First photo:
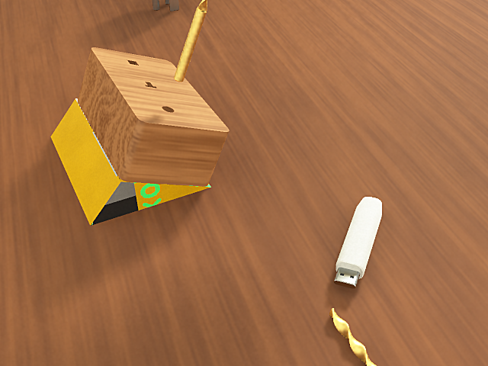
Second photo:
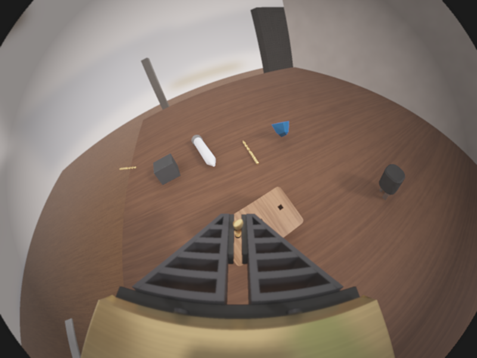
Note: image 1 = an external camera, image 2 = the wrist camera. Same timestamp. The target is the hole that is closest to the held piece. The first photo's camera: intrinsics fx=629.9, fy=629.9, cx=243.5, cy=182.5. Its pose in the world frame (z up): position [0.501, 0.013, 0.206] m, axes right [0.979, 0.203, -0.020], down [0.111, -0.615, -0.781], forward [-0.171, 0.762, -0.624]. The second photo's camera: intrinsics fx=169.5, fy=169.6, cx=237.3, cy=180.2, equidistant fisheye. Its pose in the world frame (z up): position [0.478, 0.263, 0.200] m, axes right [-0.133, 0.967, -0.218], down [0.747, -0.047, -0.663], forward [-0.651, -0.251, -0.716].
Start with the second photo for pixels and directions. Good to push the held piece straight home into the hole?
Yes. It's lined up and straight, so guide it straight in.
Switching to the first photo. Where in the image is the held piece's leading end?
x=178, y=80
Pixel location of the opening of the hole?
x=168, y=109
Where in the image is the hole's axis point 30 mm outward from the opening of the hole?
x=190, y=42
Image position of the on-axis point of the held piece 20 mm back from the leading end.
x=193, y=34
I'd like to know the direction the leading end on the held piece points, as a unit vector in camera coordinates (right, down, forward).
[-0.35, 0.83, 0.43]
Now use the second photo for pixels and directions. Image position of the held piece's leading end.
x=237, y=234
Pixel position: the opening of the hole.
x=237, y=235
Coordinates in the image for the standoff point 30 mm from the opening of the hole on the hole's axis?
x=237, y=232
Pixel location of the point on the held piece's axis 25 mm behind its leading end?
x=237, y=231
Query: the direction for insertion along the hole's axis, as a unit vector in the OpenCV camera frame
[0.00, 0.38, 0.93]
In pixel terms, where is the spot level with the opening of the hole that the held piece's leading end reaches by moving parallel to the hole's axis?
x=237, y=235
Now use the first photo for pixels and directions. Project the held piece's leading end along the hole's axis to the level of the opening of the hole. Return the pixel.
x=168, y=109
